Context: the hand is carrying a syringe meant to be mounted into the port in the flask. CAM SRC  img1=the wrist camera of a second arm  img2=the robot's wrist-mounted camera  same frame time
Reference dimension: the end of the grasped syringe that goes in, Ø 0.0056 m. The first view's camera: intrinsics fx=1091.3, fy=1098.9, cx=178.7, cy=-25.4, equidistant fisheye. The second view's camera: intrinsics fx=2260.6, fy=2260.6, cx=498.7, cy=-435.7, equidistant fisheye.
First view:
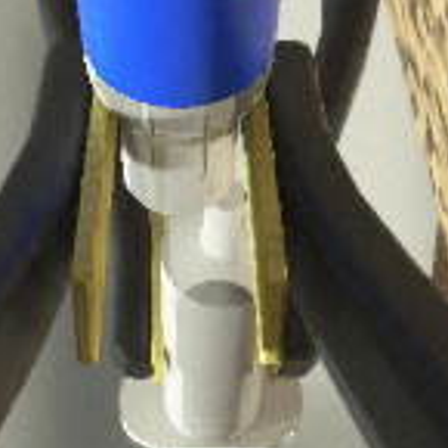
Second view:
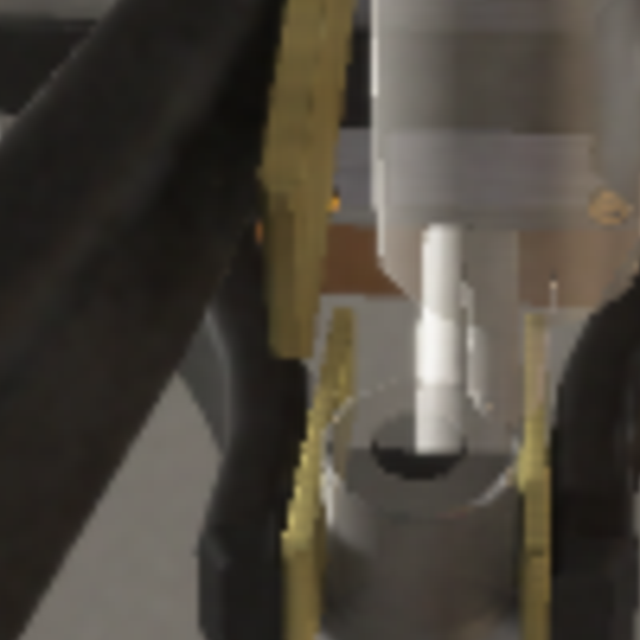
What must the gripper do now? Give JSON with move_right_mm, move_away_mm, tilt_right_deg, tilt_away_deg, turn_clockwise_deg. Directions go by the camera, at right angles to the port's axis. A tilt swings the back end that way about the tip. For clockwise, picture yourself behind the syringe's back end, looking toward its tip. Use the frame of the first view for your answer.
{"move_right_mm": -5.6, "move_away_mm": 0.5, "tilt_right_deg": 0, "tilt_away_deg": -1, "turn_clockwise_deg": 0}
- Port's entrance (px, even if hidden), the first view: [179, 169]
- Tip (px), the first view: [227, 194]
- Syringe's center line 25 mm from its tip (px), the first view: [220, 286]
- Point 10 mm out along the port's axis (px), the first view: [179, 213]
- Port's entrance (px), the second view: [419, 445]
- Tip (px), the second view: [507, 396]
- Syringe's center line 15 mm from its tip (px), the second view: [510, 228]
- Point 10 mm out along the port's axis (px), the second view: [417, 339]
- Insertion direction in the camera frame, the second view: [-0.01, 0.90, 0.44]
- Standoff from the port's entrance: 4.2 mm
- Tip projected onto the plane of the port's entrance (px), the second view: [506, 438]
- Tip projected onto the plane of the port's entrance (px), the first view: [228, 175]
